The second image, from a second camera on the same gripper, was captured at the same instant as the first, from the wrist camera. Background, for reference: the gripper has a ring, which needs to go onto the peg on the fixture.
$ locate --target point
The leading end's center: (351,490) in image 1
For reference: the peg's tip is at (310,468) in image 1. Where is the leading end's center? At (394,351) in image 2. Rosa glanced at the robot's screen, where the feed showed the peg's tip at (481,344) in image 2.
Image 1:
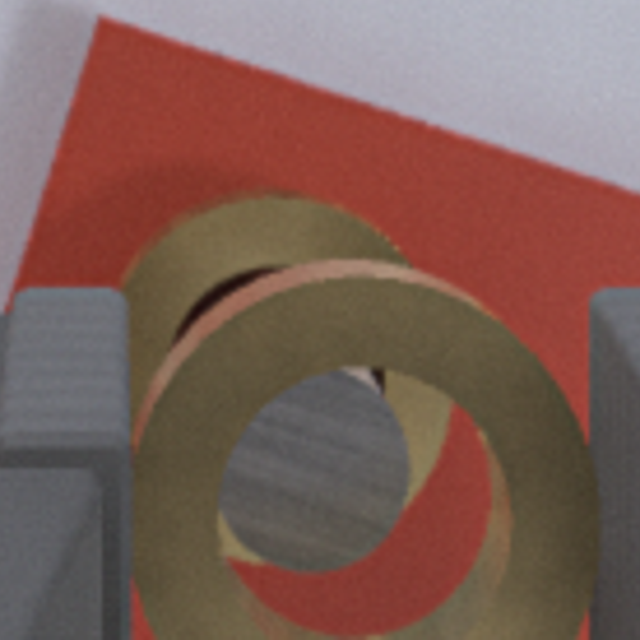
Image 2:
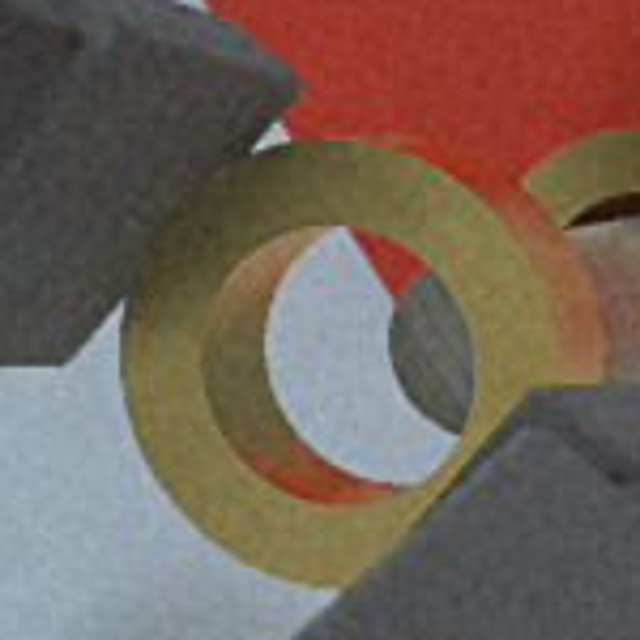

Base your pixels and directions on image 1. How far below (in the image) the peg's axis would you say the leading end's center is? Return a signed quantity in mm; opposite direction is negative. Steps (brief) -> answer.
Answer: Leading end at (351,490), peg at (310,468)
Gap along the axis ≈ 9.1 mm
Pushed straight on, it lands at (337,458)
Its miss has a component of 9.5 px up in the image
Scale that way ≈ 17.86 px/mm
Offset = 9.5 / 17.86 = 0.5 mm
=> -0.5
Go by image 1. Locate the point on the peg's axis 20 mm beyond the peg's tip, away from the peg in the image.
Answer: (339,545)
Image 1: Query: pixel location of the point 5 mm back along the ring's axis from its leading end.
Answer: (359,509)
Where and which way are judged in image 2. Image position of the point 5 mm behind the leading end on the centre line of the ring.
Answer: (357,361)
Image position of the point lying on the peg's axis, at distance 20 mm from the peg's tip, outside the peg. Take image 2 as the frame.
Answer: (339,386)
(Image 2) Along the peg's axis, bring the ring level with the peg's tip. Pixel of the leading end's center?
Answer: (455,334)
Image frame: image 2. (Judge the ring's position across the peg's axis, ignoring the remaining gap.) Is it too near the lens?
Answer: No
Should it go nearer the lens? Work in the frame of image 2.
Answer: Yes
